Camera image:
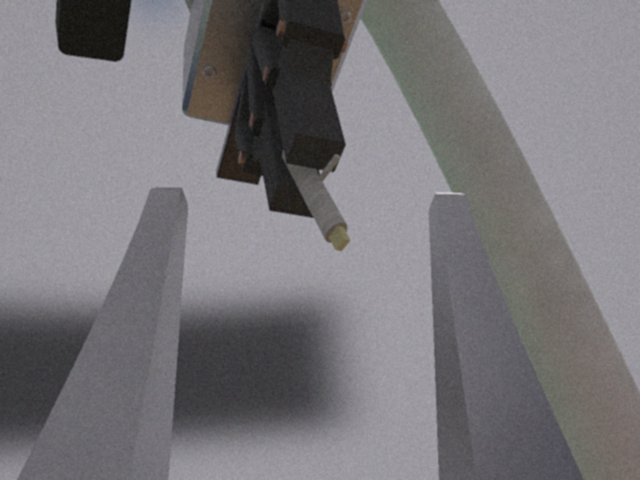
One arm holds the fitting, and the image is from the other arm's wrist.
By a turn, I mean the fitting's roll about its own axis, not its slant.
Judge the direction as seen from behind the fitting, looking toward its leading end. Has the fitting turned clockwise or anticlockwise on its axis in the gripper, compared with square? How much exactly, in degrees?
anticlockwise, 16°
